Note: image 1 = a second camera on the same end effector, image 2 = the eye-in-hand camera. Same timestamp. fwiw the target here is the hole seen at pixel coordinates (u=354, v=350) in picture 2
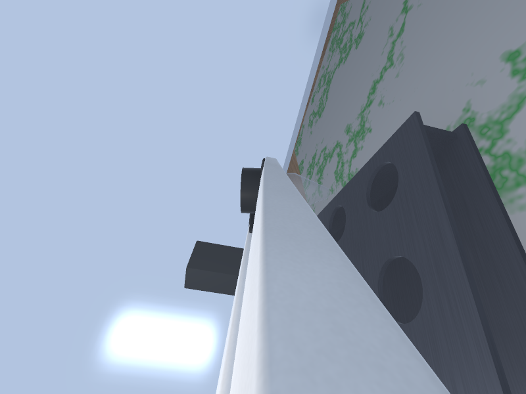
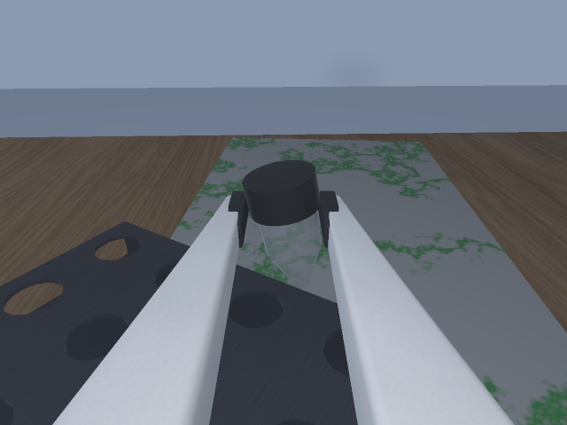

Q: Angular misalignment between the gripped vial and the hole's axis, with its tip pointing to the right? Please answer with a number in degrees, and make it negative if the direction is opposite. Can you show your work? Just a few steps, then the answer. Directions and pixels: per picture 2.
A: Tip at (301, 284)
30 mm back along its center line: (288, 221)
If it were straight, that would be at (303, 219)
The difference has a component of 15.2 px to the left
At about 2.73 px/mm, that's 15.2 / 2.73 = 5.6 mm
Its rear end leans asin(5.6 / 30) = 11° that way, so its tip points to the right
Final answer: 11

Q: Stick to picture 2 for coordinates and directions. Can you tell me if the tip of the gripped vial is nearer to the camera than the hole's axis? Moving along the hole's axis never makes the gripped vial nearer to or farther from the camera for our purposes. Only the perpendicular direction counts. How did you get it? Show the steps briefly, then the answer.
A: Picture 2: tip at (301, 284), hole at (354, 350)
Picture 1: tip at (328, 193), hole at (380, 186)
Let g be the gap along the axis, d the offset away from picture 2's camera, and s the offset to the right in picture 2
s ≈ -21.8 mm
In picture 2 it looks 21.0 mm out along the axis: 0.67 g + 0.74 d + 0.08 s = 21.0
In picture 1 it looks 25.1 mm out along the axis: 0.85 g + 0.46 d - 0.25 s = 25.1
Solving: g = 12.7 mm, d = 19.2 mm
Final answer: No

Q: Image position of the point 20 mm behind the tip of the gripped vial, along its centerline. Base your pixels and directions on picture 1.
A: (292, 192)

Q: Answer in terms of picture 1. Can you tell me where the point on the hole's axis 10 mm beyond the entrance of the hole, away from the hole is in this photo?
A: (360, 182)

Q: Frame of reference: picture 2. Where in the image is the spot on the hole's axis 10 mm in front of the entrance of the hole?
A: (356, 331)

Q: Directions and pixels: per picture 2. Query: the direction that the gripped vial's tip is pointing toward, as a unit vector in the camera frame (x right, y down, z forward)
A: [0.19, 0.86, 0.48]

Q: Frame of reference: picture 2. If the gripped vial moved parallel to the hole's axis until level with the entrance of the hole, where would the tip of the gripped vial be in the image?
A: (301, 307)

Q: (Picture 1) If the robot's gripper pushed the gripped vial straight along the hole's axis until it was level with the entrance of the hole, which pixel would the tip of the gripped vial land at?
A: (348, 197)

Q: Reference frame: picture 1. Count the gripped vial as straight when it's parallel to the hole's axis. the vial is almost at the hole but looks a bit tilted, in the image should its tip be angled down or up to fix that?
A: its tip should be angled down.

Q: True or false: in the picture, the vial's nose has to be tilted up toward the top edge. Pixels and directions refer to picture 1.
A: False
